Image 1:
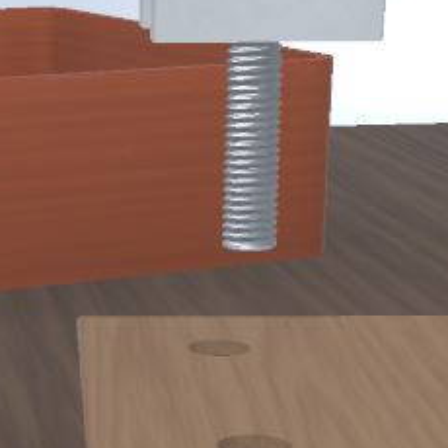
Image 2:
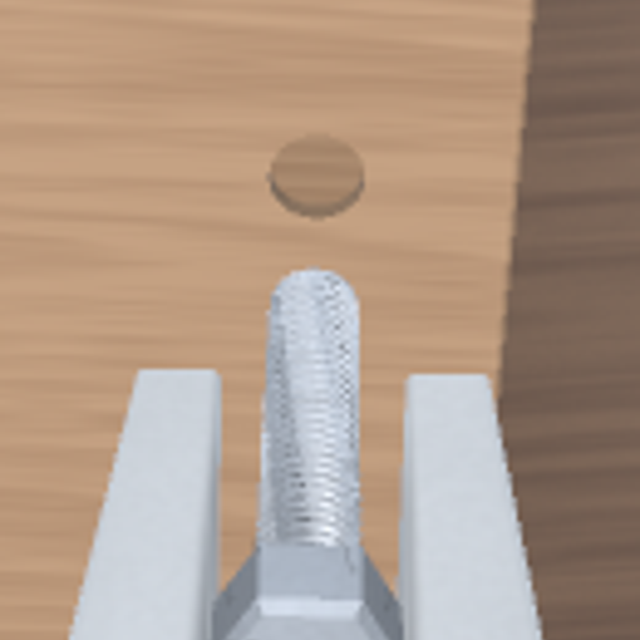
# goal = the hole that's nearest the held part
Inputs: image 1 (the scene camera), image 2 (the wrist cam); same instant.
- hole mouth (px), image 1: (219, 347)
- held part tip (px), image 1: (248, 246)
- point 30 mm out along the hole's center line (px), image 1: (228, 67)
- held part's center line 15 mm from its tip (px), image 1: (253, 104)
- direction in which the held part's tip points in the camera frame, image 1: [0.01, 0.95, 0.32]
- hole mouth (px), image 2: (317, 177)
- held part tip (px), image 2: (313, 304)
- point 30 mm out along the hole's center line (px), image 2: (310, 456)
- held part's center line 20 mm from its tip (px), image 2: (309, 508)
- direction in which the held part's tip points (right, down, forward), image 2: [-0.02, -0.37, 0.93]
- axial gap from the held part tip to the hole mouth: 11.3 mm
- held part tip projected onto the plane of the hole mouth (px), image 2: (316, 211)
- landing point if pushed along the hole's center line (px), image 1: (245, 347)

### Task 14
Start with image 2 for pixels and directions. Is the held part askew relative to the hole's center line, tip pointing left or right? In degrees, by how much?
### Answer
0°
